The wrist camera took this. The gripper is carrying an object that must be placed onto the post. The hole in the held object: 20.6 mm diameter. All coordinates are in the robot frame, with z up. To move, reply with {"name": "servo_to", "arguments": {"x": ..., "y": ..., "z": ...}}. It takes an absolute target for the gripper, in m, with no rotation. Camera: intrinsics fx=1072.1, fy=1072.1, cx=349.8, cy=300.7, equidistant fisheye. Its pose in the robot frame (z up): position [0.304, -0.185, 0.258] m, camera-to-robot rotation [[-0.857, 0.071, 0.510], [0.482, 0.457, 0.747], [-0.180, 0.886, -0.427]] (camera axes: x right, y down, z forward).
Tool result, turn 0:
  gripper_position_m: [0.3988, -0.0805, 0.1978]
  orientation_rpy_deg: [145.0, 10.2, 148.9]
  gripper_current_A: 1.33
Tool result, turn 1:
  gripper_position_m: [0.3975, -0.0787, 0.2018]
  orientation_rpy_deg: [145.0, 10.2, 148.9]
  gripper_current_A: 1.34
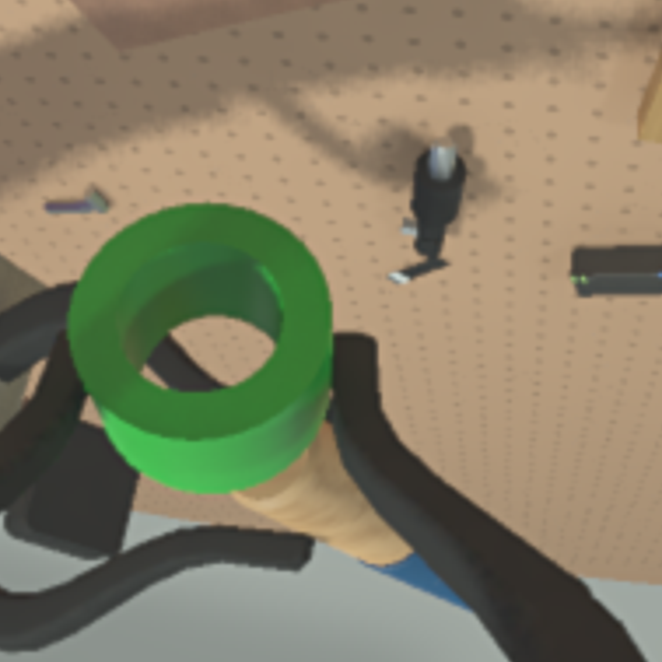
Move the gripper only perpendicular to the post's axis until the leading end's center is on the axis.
{"name": "servo_to", "arguments": {"x": 0.4033, "y": -0.0786, "z": 0.2045}}

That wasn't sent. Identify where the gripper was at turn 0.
[0.3988, -0.0805, 0.1978]
